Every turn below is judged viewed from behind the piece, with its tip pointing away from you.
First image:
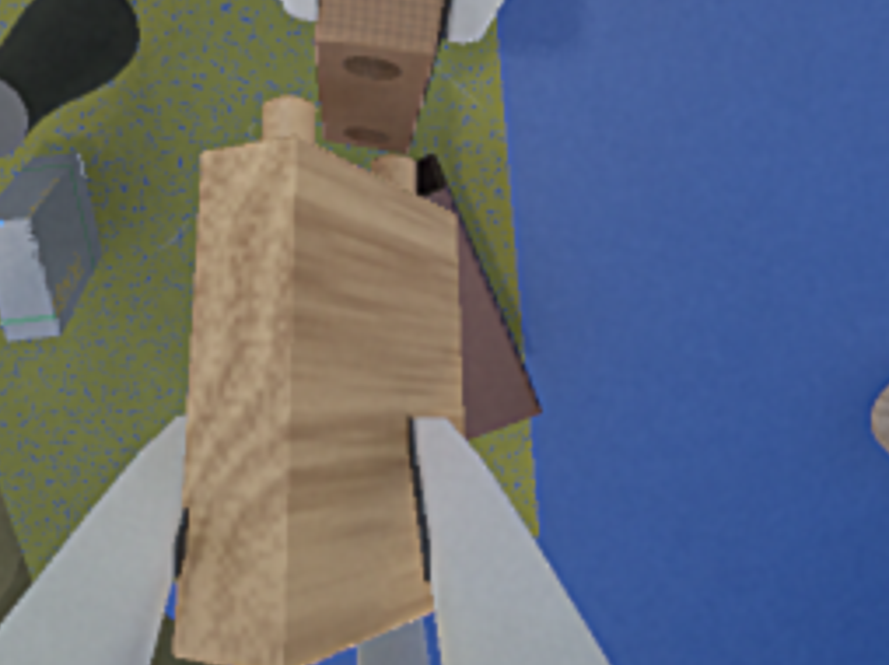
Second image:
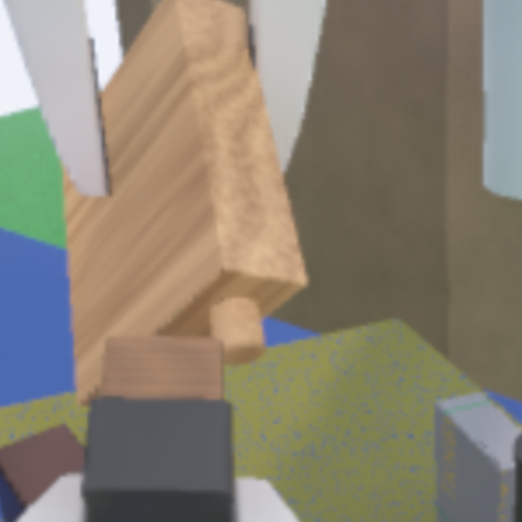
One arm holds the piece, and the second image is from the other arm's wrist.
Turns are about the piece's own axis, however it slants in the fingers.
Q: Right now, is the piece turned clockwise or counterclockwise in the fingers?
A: counterclockwise
